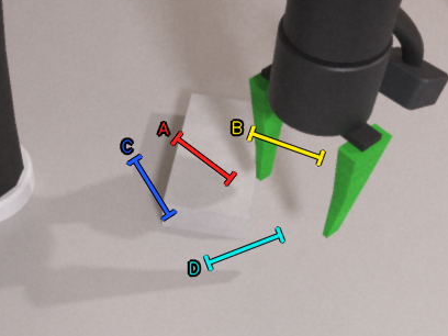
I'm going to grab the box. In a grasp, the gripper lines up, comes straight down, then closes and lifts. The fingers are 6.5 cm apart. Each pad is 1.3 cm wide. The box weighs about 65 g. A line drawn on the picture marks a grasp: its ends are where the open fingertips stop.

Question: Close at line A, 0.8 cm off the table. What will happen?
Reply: A finger hits the box on the way in.
